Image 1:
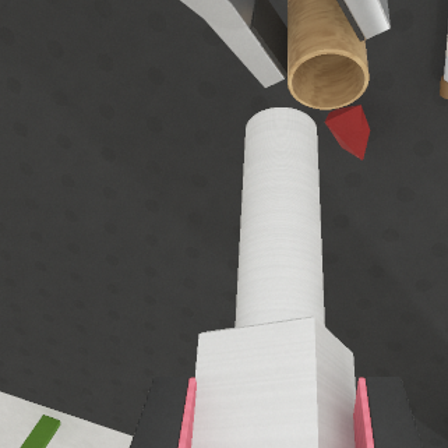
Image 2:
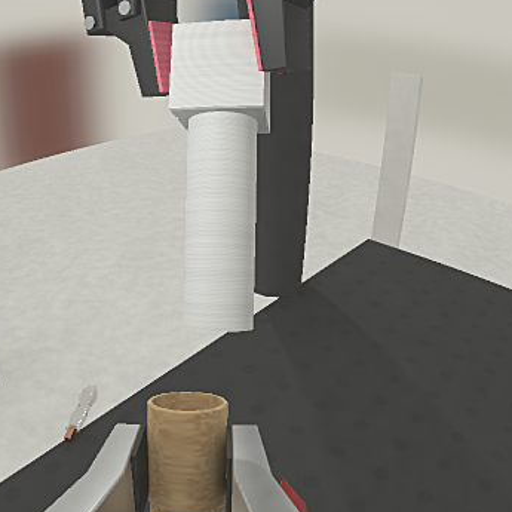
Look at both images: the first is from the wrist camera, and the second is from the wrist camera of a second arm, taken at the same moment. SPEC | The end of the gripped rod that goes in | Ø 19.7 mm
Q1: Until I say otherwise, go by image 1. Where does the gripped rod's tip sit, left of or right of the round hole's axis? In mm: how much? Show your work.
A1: Leading end at x=281, y=132, round hole at x=328, y=82
Gap along the axis ≈ 24.8 mm
Pushed straight in, it lands at x=281, y=68
Its miss has a component of 46.0 px left
Scale that way ≈ 3.27 px/mm
Offset = 46.0 / 3.27 = 14.1 mm
So: left, 14.1 mm

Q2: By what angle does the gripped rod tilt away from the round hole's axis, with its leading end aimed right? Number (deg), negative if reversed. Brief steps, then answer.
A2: Leading end at x=281, y=132
50 mm back along its center line: x=280, y=302
If it were straight, that would be at x=280, y=302
The difference has a component of 0.0 px right
At about 4.42 px/mm, that's 0.0 / 4.42 = 0.0 mm
Its back end leans asin(0.0 / 50) = 0° that way
So: 0

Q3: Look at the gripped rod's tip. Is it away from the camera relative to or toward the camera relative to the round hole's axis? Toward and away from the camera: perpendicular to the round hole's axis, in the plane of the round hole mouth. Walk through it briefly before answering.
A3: Image 1: leading end at x=281, y=132, round hole at x=328, y=82
Image 2: leading end at x=218, y=327, round hole at x=187, y=401
Let g be the gap along the axis, d the offset away from image 1's camera, and s the offset to the right in image 1
s ≈ -14.1 mm
In image 1 it looks 12.3 mm out along the axis: 0.7 g + 0.71 d + 0.04 s = 12.3
In image 2 it looks 20.7 mm out along the axis: 0.97 g + 0.21 d + 0.14 s = 20.7
Solving: g = 24.7 mm, d = -6.3 mm
So: toward
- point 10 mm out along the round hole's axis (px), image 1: x=329, y=106
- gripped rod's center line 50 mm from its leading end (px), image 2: x=222, y=152
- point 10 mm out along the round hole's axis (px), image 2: x=187, y=370
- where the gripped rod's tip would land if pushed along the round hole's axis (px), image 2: x=216, y=412

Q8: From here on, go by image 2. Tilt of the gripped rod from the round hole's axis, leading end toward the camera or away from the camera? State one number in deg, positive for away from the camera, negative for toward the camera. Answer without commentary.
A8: 0
